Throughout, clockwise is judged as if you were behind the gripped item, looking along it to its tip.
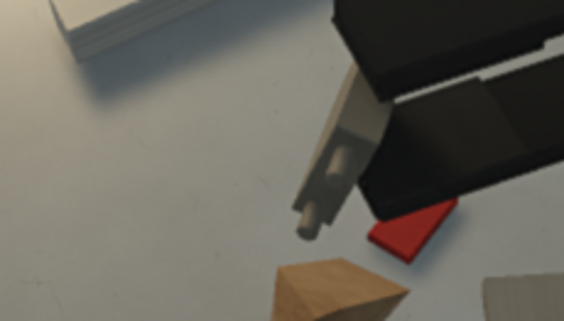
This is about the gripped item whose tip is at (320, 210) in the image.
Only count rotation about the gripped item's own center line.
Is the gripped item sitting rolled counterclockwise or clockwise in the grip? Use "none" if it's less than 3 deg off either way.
counterclockwise
